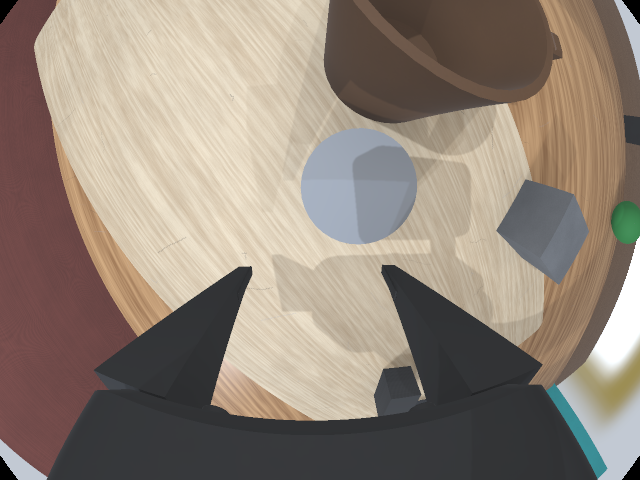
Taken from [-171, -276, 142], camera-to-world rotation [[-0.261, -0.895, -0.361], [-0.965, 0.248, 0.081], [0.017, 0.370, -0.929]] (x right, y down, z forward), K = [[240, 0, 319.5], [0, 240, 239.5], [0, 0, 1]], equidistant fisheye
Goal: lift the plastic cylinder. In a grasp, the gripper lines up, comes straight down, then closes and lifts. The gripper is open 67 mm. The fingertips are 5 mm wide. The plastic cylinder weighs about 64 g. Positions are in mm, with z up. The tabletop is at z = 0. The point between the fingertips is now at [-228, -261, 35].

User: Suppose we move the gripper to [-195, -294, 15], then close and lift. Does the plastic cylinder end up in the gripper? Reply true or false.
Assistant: true

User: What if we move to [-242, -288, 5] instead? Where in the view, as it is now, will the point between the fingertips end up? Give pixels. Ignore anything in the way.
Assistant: [362, 255]

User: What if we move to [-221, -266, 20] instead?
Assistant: [321, 243]
